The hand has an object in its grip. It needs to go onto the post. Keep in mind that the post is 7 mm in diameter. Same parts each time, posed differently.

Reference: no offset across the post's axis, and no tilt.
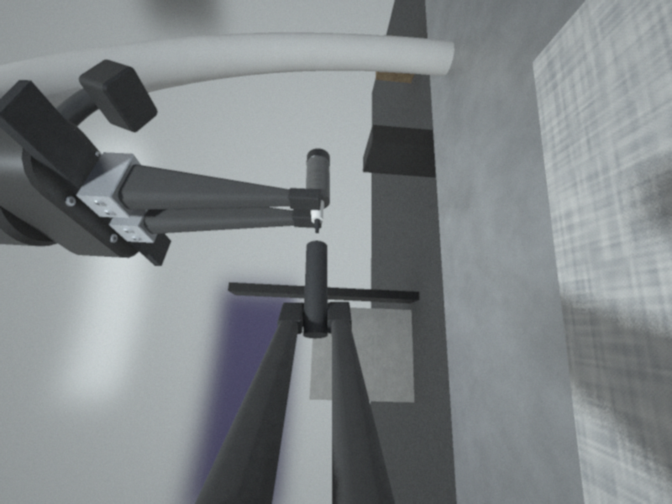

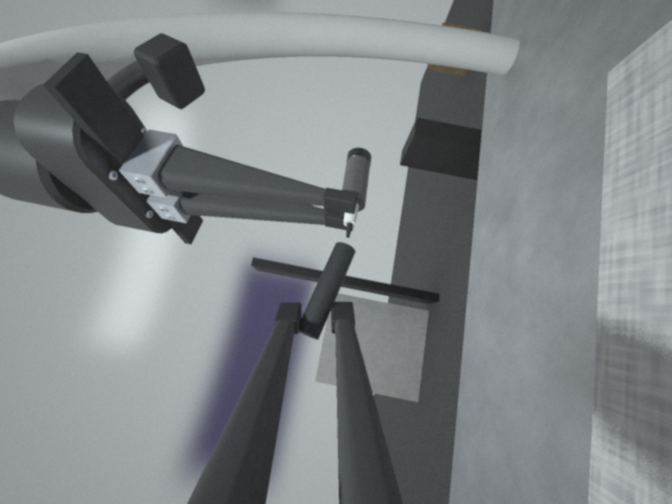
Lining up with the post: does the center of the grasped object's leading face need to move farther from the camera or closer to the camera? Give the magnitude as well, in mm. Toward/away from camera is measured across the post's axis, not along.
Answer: 0 mm

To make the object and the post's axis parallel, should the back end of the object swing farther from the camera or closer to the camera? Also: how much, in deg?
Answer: 5° closer
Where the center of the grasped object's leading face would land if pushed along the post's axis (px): (347, 236)

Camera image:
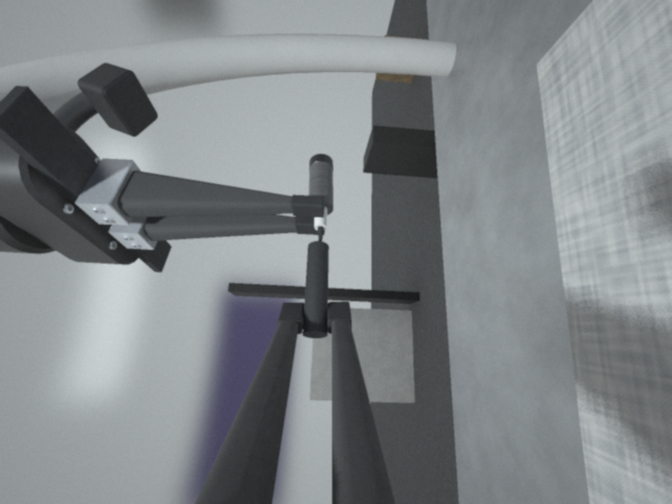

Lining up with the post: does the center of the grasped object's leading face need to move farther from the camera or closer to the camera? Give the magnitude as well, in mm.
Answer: 1 mm closer

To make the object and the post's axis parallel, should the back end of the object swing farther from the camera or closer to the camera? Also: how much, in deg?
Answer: 1° farther
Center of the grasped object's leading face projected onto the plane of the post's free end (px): (318, 241)

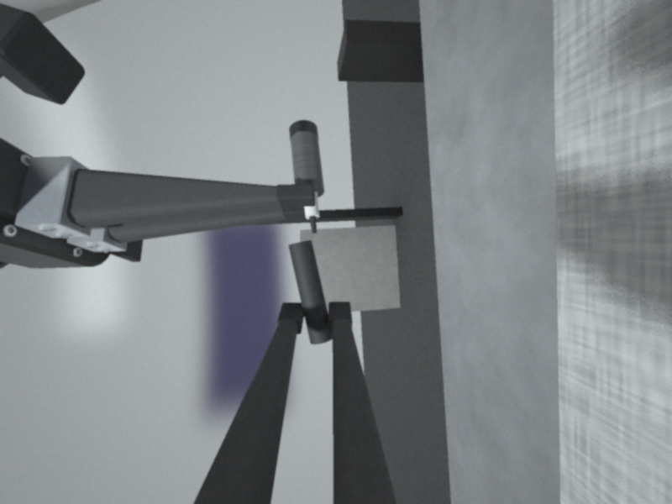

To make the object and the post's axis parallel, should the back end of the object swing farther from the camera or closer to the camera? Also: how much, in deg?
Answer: 14° closer
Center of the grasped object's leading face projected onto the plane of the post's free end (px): (299, 234)

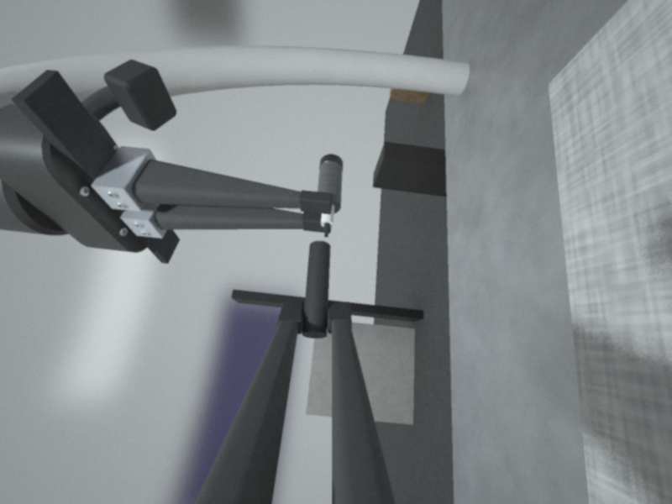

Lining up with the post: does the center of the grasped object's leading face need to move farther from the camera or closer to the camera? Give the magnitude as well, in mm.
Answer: 1 mm closer

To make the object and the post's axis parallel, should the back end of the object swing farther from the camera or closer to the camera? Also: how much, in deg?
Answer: 2° closer
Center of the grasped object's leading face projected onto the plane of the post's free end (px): (320, 237)

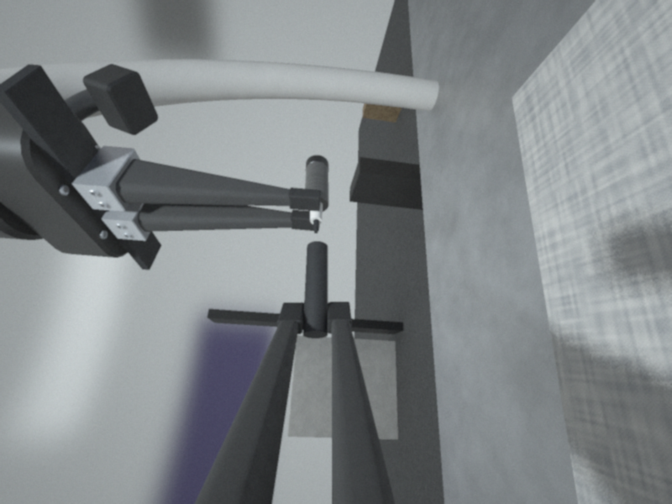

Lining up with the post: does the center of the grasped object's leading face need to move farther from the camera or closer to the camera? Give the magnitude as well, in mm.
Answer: 1 mm closer

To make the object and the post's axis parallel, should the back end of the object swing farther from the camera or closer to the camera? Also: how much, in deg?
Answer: 4° closer
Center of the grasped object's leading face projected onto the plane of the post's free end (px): (317, 233)

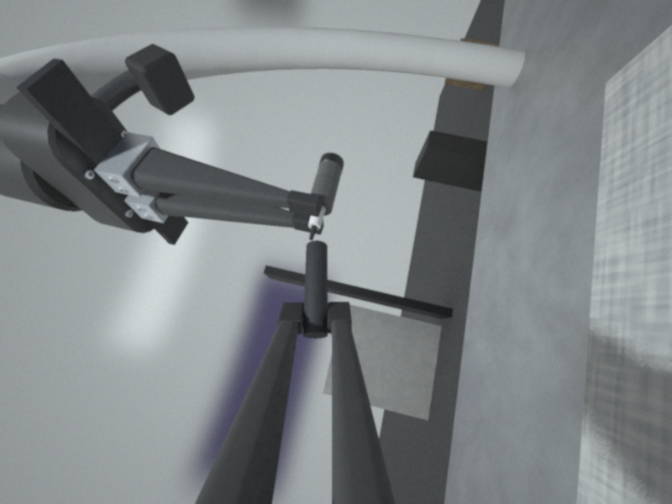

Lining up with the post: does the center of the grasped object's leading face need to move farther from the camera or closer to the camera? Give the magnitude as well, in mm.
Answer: 1 mm closer

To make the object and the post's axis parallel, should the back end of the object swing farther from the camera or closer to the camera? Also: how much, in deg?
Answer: 3° farther
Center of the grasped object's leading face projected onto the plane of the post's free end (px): (317, 242)

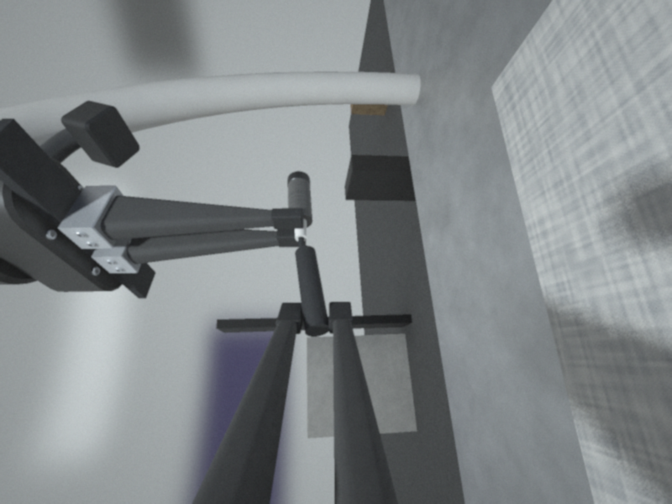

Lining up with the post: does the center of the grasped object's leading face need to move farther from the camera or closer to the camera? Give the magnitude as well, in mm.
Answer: 1 mm farther

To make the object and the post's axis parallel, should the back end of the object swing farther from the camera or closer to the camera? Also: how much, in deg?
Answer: 6° farther
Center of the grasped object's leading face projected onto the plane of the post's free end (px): (305, 248)
